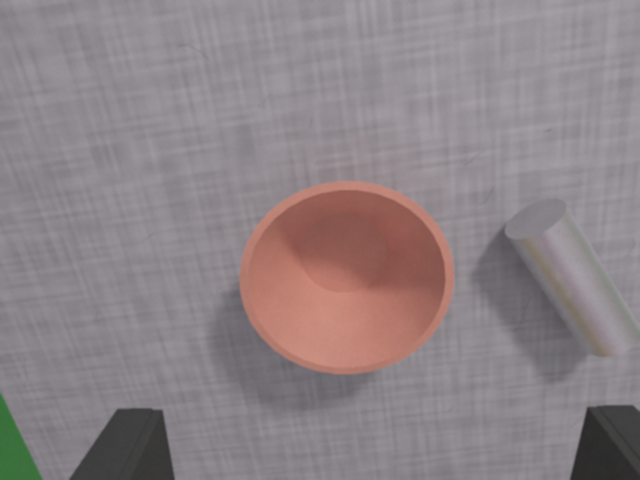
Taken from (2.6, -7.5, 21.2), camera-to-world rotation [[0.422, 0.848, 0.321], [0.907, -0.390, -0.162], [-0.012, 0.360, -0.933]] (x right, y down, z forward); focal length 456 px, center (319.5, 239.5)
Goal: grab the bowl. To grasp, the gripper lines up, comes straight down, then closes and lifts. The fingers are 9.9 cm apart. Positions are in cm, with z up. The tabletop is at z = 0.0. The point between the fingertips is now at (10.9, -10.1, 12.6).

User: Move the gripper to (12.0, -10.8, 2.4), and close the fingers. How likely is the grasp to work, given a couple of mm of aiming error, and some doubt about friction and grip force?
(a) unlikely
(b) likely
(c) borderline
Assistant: b
